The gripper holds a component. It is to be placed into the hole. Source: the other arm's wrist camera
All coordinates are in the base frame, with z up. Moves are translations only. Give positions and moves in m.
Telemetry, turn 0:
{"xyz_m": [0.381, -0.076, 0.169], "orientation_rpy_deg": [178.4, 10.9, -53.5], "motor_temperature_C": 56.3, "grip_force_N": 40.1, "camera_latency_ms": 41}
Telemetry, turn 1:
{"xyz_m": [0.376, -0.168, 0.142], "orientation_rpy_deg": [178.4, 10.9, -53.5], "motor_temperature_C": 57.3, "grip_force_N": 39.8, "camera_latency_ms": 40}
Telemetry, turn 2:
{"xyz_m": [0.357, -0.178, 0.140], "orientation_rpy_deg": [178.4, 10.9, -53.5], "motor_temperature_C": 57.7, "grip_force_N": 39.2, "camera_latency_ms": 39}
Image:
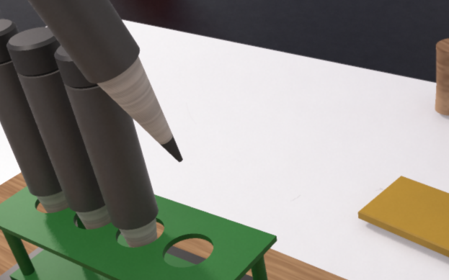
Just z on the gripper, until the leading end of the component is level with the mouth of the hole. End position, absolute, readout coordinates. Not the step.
[0.357, -0.178, 0.108]
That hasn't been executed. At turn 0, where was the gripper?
[0.381, -0.076, 0.169]
